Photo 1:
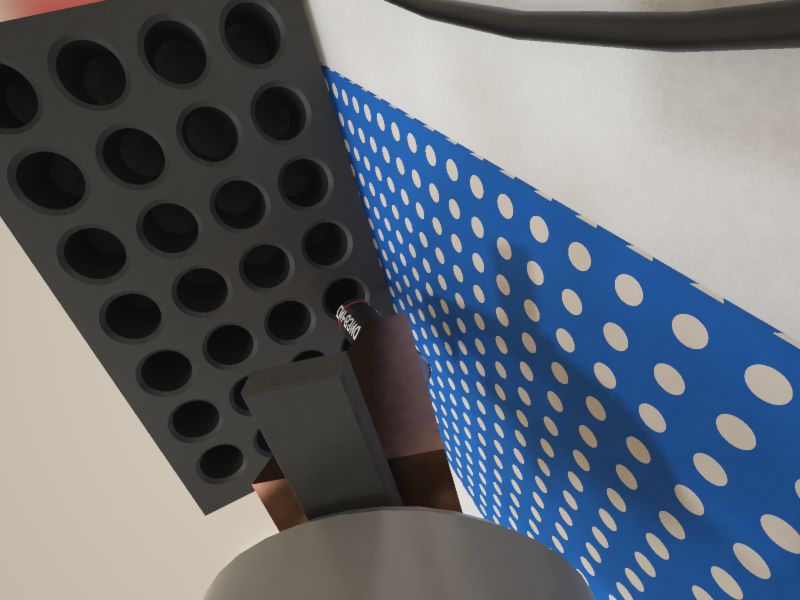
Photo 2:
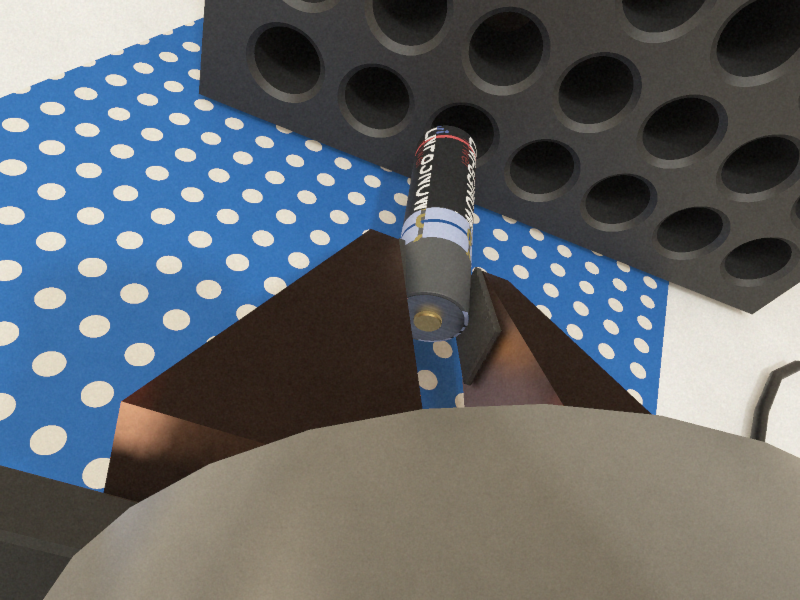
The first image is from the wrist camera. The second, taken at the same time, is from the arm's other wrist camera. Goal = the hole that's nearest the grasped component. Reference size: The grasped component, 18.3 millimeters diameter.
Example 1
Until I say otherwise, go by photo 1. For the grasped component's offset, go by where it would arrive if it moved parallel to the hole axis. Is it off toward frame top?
No
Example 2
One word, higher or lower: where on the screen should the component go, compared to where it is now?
higher
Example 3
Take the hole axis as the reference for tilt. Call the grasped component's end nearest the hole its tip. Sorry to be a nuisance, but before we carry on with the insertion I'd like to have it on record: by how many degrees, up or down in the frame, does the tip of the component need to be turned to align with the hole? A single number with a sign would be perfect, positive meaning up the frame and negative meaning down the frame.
+2°
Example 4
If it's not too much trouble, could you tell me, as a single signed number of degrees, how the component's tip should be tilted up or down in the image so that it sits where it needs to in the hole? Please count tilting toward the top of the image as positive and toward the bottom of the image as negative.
+2°
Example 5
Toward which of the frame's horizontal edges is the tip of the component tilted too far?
Toward the bottom edge
